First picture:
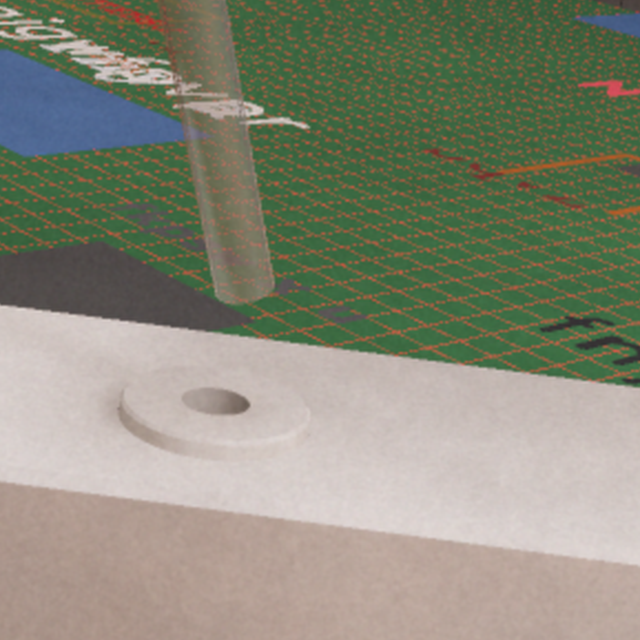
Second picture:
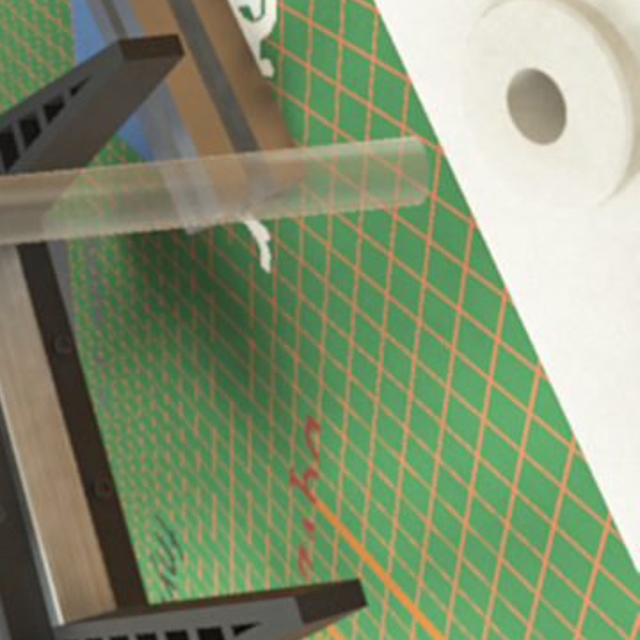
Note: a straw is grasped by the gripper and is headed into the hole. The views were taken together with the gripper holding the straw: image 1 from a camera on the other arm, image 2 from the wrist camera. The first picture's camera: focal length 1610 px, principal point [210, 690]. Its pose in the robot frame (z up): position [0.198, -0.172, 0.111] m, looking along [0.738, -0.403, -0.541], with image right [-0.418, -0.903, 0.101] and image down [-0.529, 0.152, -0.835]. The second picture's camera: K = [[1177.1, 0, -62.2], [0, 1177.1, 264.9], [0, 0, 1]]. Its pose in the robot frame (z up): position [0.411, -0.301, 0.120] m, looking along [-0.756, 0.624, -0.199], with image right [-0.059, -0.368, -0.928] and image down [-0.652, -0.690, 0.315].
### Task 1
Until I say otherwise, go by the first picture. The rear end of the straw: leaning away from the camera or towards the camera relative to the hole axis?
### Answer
Towards
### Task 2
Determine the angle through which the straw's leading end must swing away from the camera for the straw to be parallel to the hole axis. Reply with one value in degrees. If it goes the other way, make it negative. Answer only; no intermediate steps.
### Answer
-10
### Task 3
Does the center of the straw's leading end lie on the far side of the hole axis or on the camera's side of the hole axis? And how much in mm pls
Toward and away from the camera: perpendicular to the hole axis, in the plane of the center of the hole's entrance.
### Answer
Camera's side, 1.2 mm
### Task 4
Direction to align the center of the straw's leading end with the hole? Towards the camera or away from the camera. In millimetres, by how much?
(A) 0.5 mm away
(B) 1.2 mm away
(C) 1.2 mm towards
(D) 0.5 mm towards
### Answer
B
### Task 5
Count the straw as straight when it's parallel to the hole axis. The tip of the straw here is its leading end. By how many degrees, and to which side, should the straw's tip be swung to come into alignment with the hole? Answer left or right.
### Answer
16 degrees, left
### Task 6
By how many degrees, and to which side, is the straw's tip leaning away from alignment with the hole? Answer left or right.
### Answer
16 degrees, right
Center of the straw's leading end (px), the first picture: [245, 289]
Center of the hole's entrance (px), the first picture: [215, 401]
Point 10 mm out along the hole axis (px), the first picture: [226, 309]
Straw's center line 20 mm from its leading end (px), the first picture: [208, 92]
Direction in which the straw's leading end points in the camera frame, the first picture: [0.18, 0.73, 0.66]
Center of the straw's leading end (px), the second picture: [415, 170]
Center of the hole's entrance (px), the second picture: [535, 106]
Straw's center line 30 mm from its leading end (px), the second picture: [74, 203]
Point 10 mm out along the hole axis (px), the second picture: [441, 139]
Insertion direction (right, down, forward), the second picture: [0.93, -0.31, 0.20]
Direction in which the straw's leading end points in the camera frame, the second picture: [1.00, -0.10, -0.02]
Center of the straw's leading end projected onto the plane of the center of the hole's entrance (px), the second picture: [535, 128]
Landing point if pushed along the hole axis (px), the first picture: [231, 407]
